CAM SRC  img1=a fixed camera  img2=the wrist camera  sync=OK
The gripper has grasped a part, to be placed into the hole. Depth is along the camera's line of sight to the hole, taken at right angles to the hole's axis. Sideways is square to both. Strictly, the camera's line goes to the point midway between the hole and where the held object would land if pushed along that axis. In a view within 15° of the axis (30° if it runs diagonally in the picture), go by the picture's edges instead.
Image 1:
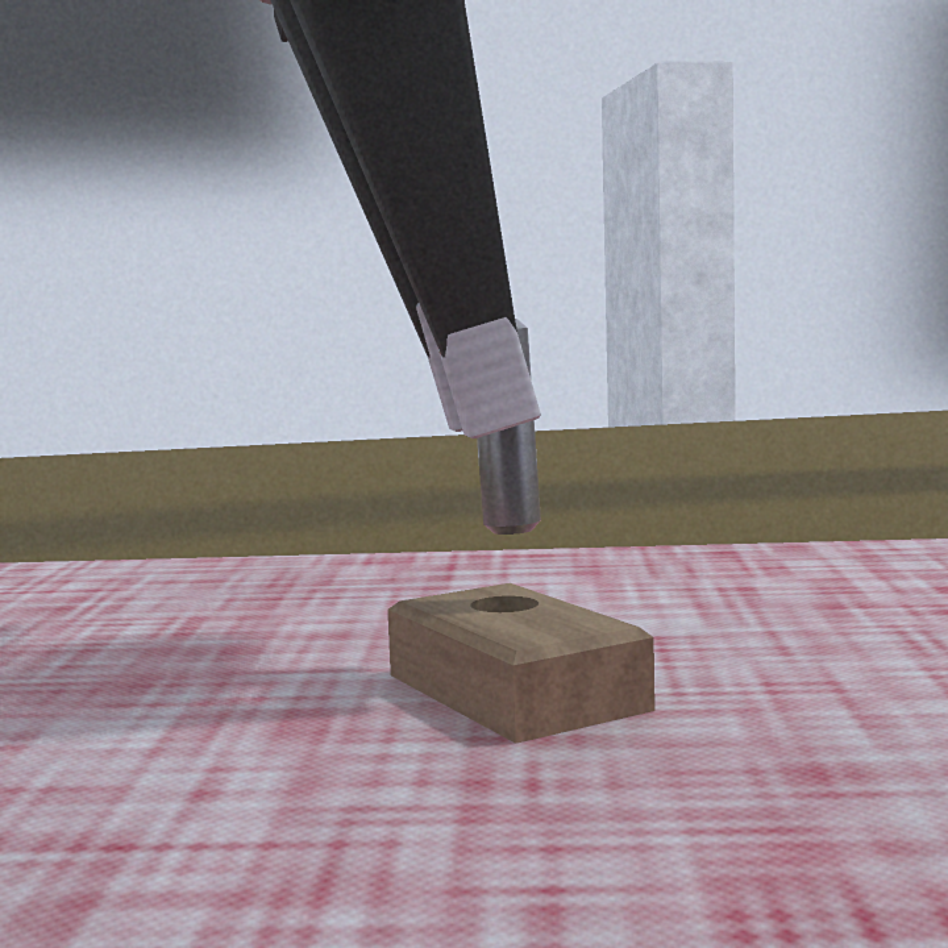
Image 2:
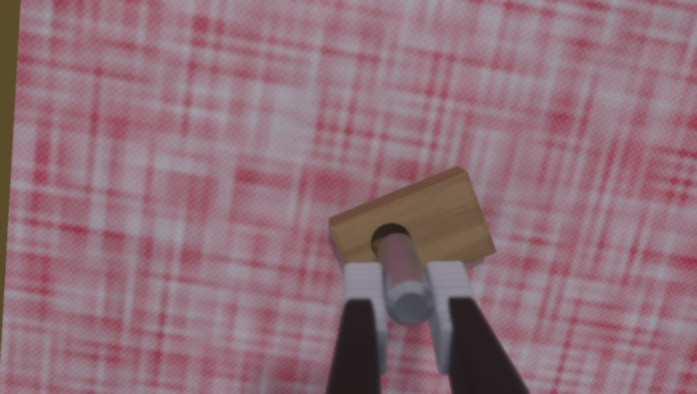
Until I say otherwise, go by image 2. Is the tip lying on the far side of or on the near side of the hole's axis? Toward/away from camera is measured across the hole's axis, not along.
Near side
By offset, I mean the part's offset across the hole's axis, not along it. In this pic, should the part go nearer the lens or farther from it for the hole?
Farther
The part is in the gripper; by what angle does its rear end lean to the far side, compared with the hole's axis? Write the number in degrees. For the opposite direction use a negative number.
+0.9
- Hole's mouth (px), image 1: (504, 604)
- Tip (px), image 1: (512, 531)
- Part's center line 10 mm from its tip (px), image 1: (508, 476)
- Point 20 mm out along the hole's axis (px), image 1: (500, 494)
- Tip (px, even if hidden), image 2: (396, 249)
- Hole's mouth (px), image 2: (391, 242)
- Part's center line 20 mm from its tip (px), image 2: (403, 276)
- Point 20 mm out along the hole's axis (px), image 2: (399, 263)
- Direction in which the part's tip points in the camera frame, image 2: [0.01, -0.22, 0.97]
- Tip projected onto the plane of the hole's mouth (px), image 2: (391, 236)
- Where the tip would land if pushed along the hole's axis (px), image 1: (515, 603)
